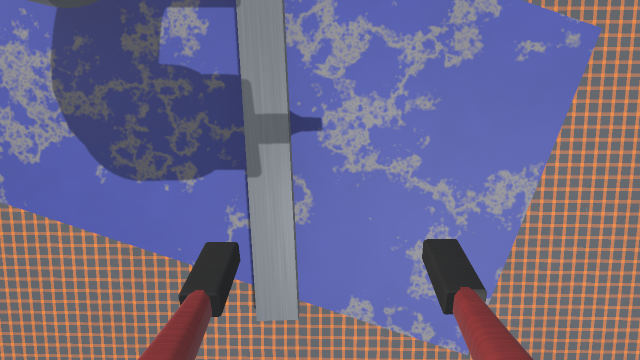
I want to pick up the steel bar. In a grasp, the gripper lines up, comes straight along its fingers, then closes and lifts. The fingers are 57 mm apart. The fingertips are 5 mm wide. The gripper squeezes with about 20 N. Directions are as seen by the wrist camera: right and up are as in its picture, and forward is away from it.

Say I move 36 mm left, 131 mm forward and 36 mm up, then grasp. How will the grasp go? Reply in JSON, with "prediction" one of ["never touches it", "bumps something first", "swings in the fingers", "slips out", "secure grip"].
{"prediction": "secure grip"}

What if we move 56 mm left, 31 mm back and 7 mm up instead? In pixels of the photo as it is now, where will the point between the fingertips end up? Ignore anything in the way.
(98, 245)

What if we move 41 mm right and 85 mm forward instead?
(405, 222)

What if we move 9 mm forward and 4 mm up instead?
(329, 234)

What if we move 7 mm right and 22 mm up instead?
(353, 180)

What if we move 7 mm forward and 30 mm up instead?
(330, 154)

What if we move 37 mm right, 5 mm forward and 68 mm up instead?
(444, 38)

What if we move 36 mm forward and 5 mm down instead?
(328, 246)

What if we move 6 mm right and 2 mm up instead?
(350, 244)
